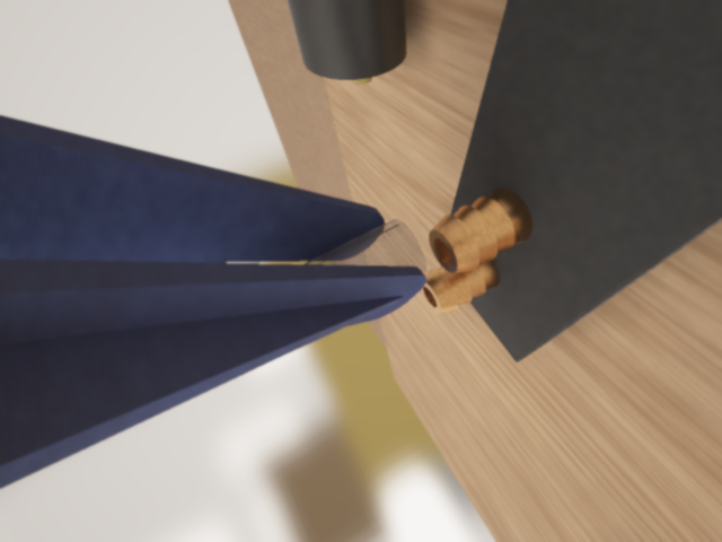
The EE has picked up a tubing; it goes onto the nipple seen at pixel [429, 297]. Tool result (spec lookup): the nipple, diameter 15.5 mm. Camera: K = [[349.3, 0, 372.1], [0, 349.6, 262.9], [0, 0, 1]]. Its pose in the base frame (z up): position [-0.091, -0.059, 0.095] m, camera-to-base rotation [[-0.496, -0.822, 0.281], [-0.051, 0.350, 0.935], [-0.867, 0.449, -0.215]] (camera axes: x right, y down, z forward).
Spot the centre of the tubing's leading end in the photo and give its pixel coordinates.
(408, 247)
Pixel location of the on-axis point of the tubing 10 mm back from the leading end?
(380, 262)
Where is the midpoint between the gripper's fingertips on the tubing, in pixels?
(391, 263)
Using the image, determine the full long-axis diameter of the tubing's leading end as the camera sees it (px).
64
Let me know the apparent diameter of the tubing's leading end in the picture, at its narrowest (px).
21
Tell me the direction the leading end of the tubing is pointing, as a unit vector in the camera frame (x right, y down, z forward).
[0.87, -0.45, 0.22]
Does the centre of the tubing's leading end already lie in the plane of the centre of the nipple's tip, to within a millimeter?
yes
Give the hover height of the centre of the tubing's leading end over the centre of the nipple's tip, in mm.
0.1
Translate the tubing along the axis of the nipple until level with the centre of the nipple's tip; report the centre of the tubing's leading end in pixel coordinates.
(409, 247)
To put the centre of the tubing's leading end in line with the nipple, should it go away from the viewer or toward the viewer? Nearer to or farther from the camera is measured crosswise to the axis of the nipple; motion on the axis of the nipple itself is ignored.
away
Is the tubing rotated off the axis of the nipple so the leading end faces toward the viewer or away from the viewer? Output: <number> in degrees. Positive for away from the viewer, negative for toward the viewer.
0
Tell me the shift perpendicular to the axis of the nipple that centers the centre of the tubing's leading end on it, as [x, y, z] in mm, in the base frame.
[-15.2, 9.0, 0.0]
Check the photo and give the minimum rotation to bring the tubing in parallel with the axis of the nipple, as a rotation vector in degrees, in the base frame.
[0, 0, 0]
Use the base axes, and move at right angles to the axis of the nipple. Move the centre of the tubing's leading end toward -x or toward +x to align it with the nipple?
-x
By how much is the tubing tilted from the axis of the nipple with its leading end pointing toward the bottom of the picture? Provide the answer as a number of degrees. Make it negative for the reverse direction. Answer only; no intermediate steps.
0
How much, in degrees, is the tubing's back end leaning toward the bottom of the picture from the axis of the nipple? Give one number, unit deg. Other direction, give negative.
0
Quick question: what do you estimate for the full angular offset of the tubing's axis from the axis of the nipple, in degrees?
0
